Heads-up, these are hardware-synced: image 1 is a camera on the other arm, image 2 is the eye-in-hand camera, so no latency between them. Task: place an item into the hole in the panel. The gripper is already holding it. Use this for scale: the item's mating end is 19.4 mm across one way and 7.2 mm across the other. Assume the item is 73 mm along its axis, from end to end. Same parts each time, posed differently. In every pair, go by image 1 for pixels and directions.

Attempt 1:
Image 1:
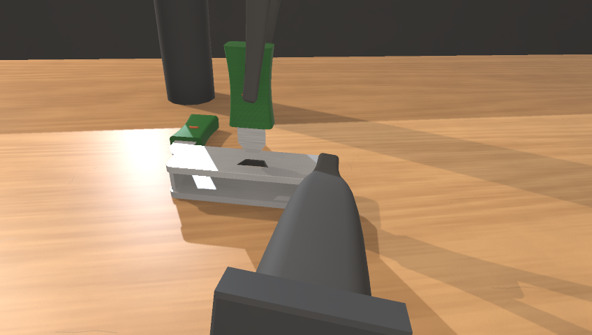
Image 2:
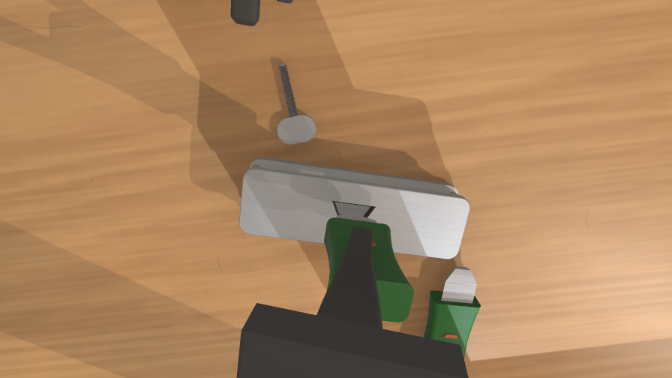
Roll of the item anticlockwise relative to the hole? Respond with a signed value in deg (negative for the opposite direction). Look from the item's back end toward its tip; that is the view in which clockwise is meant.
0
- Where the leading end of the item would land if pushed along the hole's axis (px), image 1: (253, 162)
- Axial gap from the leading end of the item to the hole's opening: 9.1 mm

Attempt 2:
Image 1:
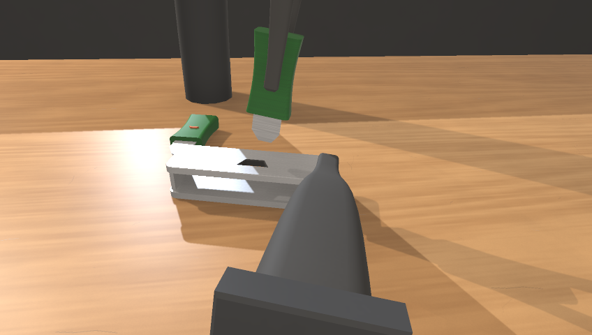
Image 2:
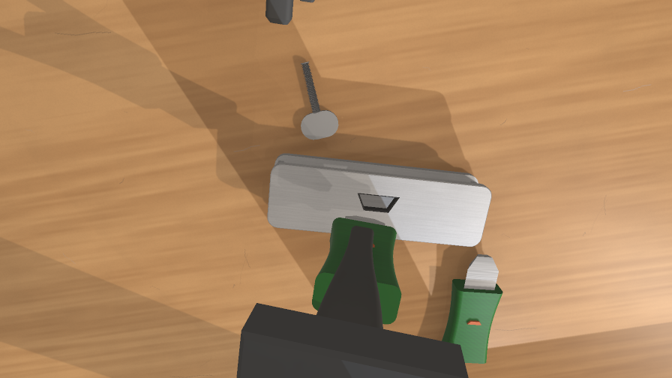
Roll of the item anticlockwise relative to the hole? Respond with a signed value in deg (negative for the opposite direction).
-2
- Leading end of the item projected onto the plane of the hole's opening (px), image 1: (265, 161)
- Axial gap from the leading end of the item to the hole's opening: 16.6 mm

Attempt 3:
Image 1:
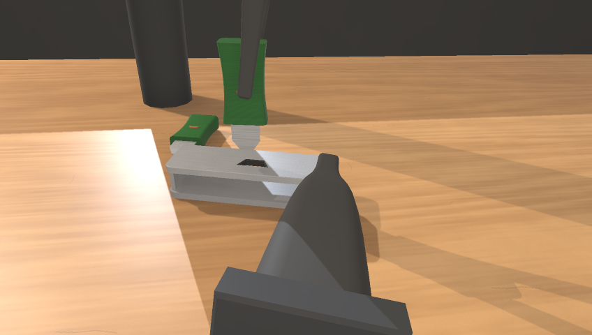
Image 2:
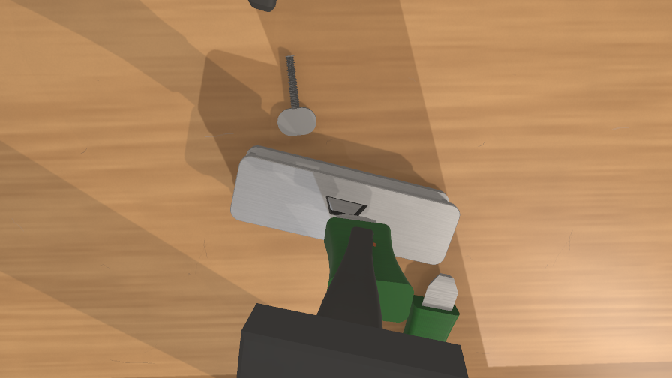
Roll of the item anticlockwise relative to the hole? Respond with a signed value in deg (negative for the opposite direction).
6
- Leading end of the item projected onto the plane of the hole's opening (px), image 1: (247, 162)
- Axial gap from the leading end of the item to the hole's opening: 11.1 mm

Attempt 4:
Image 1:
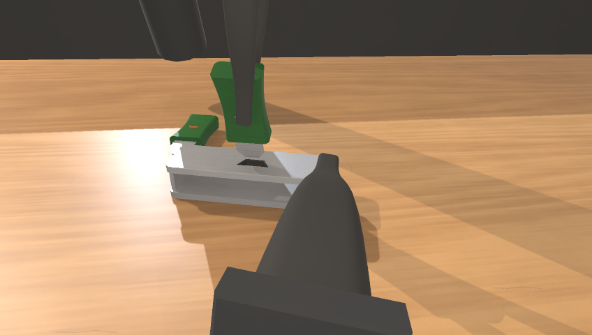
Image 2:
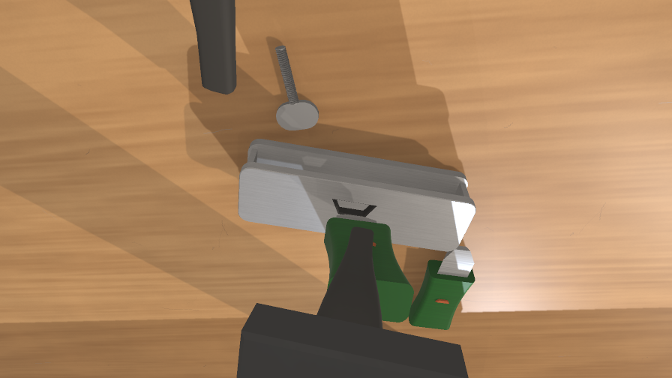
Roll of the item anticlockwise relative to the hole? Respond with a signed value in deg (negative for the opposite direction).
1
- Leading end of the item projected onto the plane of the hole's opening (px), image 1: (253, 161)
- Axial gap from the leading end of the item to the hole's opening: 4.9 mm
